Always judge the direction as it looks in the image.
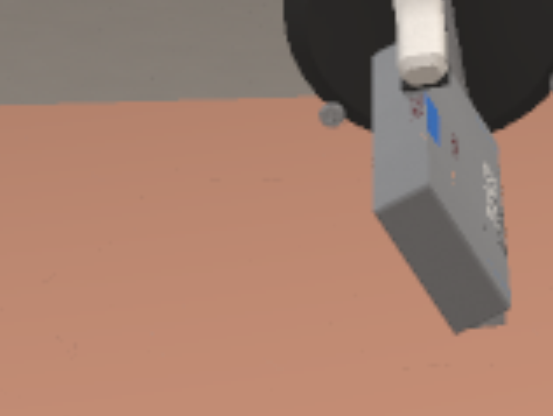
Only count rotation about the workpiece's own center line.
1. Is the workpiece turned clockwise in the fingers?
no
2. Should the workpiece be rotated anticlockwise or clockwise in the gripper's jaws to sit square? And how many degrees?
21° clockwise
